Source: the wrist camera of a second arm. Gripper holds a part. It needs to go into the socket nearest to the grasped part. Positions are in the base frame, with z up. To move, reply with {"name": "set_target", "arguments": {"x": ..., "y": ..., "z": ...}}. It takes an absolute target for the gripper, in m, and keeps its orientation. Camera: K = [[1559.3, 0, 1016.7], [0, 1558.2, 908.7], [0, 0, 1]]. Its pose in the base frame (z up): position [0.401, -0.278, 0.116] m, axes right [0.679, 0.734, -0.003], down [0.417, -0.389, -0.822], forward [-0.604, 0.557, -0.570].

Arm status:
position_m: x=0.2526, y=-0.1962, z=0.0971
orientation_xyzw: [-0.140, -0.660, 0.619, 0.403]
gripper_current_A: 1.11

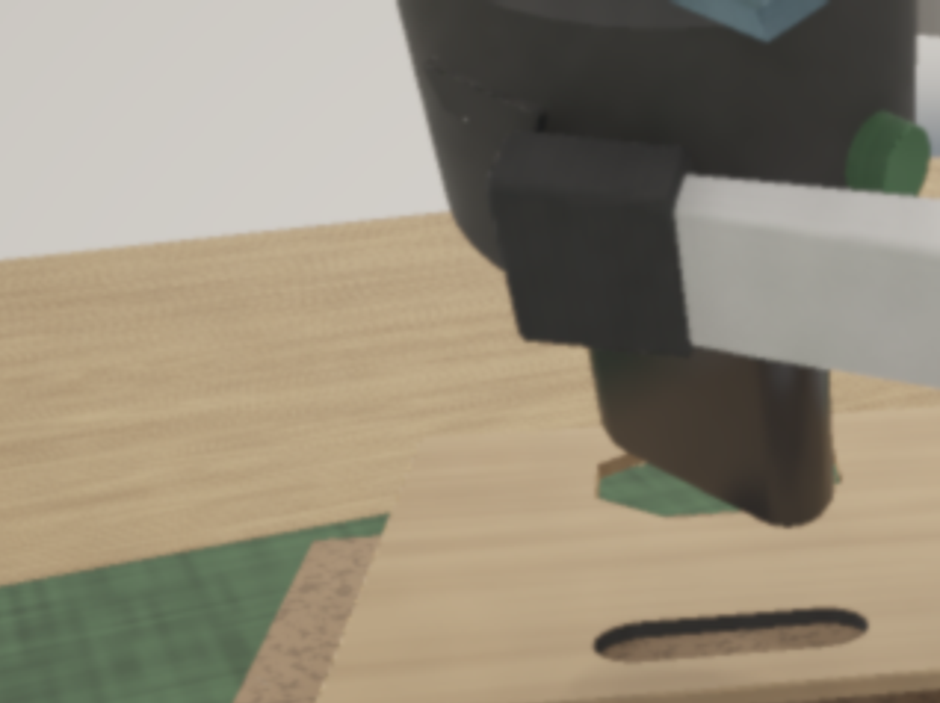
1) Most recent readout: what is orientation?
[-0.140, -0.660, 0.619, 0.403]
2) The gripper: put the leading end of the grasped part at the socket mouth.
{"name": "set_target", "arguments": {"x": 0.2554, "y": -0.1985, "z": 0.0771}}
